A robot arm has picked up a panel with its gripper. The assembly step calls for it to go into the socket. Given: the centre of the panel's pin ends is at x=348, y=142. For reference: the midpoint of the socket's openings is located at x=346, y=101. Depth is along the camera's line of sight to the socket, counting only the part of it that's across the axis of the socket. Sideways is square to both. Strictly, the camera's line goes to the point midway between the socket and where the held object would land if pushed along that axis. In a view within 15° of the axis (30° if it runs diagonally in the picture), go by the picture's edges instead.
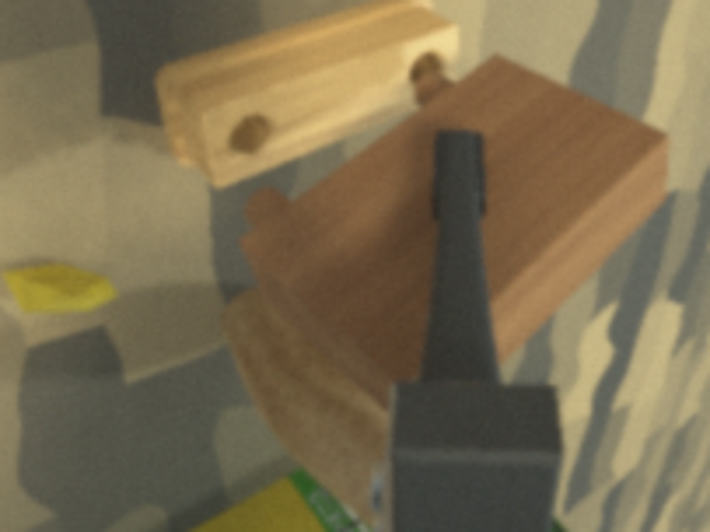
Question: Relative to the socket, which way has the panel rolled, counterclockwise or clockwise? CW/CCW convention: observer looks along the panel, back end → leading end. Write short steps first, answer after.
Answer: Across its leading end, its midline runs from x=243, y=217 to x=438, y=78
Matched to the socket, that would run from x=237, y=196 to x=440, y=97
So it's rolled about 11° counterclockwise
Answer: Counterclockwise
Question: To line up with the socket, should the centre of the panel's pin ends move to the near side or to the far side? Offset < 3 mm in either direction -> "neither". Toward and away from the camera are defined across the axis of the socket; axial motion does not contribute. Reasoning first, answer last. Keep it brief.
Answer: Leading end at x=348, y=142, socket at x=346, y=101
Gap along the axis ≈ 9.5 mm
Pushed straight in, it lands at x=323, y=121
Its miss has a component of 4.9 px to the near side
Scale that way ≈ 3.46 px/mm
Offset = 4.9 / 3.46 = 1.4 mm
Answer: neither
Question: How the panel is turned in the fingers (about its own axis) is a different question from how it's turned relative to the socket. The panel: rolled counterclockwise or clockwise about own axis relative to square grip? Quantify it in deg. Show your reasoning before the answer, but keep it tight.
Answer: Across its leading end, its midline runs from x=243, y=217 to x=438, y=78
Square in the fingers, that would run from x=237, y=196 to x=440, y=97
So it's rolled about 11° counterclockwise
Answer: 11 degrees counterclockwise
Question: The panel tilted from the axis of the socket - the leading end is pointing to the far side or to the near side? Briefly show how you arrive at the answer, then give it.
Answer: If it were straight, the panel would be seen about 46° from end-on
It's seen about 48° from end-on
Its back end leans 48 - 46 = 2° to the far side, so its leading end points to the near side
Answer: Near side
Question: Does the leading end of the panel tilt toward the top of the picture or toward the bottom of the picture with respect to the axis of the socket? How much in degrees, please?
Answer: 5 degrees down
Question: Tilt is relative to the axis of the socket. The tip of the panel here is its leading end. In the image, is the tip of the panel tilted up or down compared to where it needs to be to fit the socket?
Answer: down
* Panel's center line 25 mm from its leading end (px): x=434, y=198
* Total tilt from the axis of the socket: 5 degrees
